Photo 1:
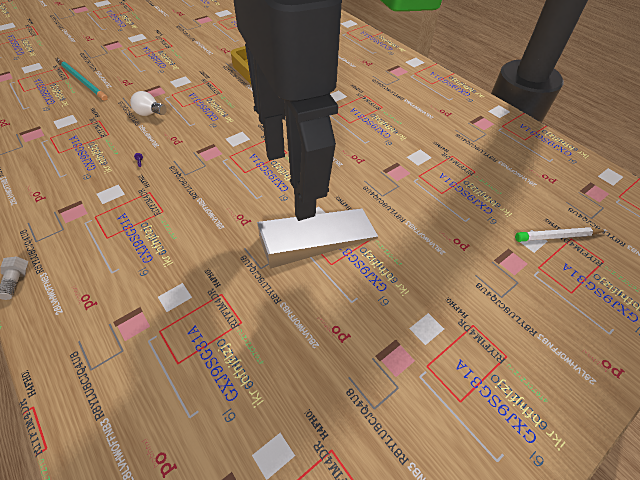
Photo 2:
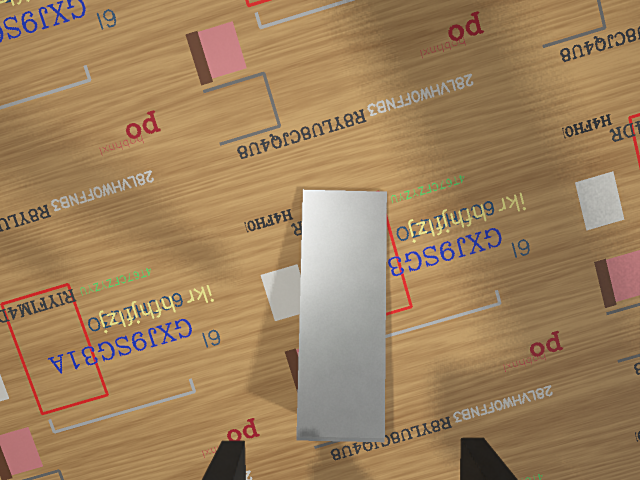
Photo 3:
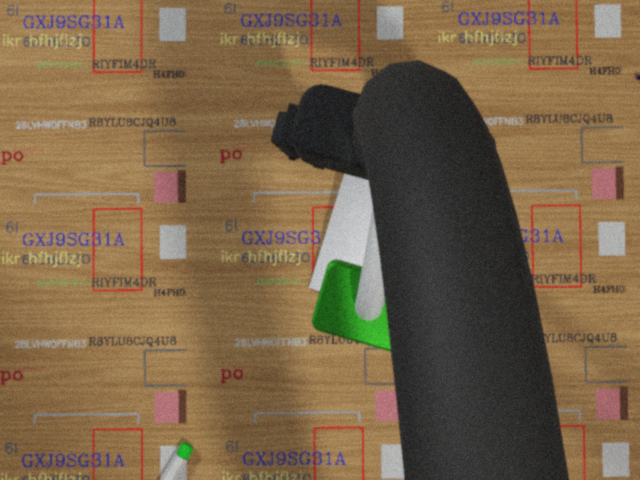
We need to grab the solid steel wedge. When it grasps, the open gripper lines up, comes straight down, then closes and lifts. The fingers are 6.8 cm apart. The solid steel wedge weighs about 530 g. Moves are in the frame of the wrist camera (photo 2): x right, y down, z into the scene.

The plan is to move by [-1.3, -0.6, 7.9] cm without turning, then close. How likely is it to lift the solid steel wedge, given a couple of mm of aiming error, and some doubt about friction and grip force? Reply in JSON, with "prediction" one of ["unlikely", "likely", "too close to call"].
{"prediction": "too close to call"}

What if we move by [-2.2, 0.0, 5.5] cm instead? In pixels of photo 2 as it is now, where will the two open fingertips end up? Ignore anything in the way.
[217, 398] and [370, 397]

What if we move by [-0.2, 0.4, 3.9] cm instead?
[256, 422] and [423, 420]

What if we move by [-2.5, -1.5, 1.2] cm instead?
[179, 401] and [376, 399]

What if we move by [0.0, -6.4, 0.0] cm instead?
[245, 261] and [460, 259]

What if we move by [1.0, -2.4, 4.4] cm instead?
[286, 350] and [449, 349]

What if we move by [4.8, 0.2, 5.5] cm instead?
[375, 404] and [528, 402]
